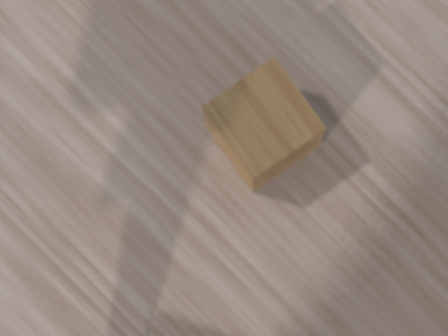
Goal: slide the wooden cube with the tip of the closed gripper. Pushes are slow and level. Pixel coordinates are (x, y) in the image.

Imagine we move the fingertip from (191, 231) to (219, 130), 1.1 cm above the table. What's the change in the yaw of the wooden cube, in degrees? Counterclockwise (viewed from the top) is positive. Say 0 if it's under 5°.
-26
